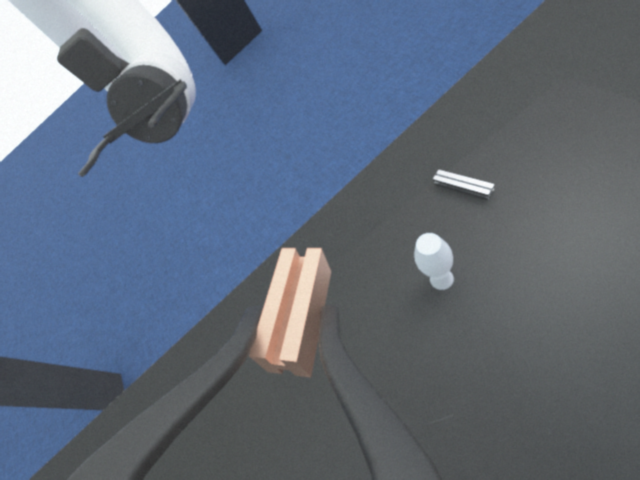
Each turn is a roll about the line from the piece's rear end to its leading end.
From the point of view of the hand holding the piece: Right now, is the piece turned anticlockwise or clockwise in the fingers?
anticlockwise
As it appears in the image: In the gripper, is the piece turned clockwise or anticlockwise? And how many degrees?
12.6 deg anticlockwise
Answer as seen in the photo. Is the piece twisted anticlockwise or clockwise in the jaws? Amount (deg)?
12.6 deg anticlockwise
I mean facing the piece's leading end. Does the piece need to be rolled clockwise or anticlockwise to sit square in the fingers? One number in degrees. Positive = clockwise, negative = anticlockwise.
-12.6
